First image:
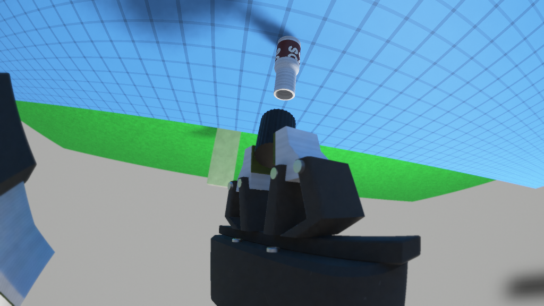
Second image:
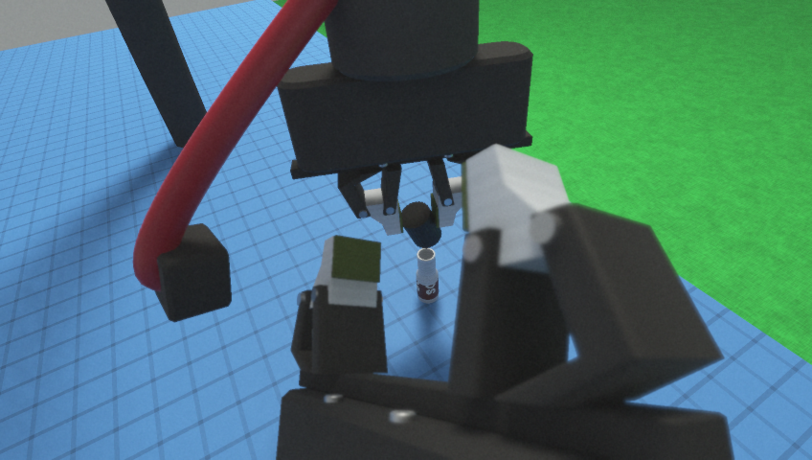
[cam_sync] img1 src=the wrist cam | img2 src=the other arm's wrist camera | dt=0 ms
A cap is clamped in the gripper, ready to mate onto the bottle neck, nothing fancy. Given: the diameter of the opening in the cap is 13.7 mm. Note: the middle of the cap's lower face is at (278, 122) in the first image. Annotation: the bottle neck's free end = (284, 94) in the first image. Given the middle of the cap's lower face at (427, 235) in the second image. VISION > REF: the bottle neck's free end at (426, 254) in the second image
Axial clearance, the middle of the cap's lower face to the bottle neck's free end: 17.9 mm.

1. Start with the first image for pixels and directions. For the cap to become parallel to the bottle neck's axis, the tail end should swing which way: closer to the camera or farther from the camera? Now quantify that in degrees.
farther, 22 degrees
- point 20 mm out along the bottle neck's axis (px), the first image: (281, 125)
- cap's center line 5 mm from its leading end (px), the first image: (277, 128)
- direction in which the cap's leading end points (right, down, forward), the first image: [0.09, -0.75, 0.66]
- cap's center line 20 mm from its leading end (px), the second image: (417, 218)
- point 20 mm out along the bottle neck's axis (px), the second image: (424, 231)
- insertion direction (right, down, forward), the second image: [0.07, 0.74, 0.67]
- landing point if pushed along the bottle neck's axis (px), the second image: (428, 255)
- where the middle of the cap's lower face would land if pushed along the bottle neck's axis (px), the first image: (281, 95)
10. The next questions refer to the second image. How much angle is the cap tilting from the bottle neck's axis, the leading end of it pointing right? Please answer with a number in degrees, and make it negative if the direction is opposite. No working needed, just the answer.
17
